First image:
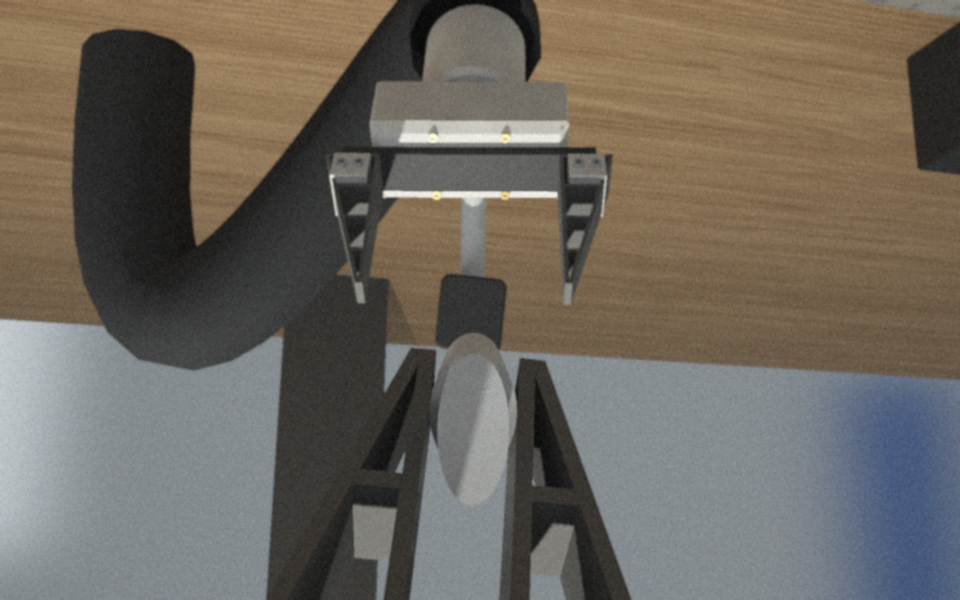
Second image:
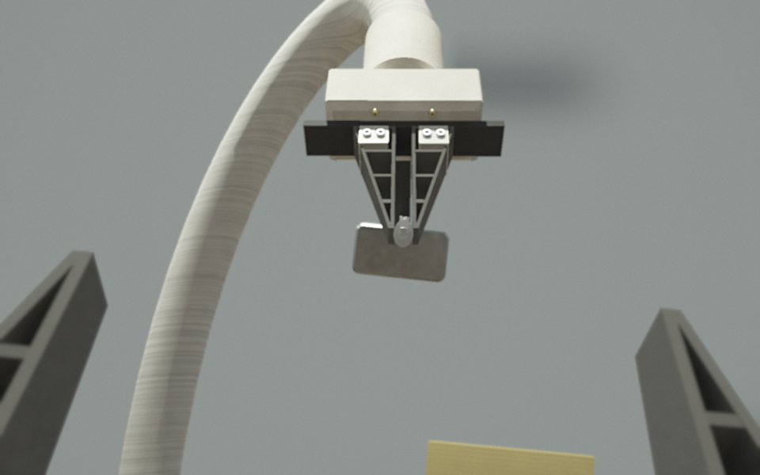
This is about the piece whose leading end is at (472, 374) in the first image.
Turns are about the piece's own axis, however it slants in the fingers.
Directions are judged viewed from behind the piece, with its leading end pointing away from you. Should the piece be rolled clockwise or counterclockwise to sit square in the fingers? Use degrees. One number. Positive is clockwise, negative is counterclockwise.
4

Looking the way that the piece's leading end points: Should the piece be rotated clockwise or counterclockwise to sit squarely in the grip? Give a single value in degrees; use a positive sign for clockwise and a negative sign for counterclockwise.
4

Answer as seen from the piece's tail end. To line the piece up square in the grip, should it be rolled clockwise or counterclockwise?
clockwise

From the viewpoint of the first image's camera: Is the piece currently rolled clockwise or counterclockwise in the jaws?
counterclockwise
